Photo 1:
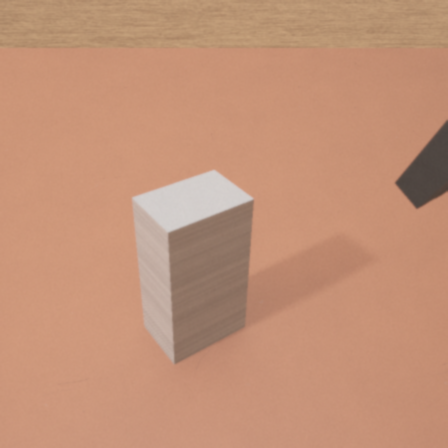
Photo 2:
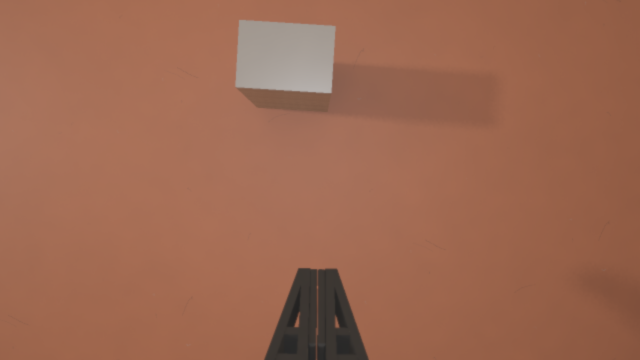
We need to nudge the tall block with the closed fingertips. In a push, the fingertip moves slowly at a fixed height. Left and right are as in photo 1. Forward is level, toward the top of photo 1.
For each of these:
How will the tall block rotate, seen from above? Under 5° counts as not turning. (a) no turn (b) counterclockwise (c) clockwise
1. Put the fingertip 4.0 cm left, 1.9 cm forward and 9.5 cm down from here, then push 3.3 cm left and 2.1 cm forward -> c
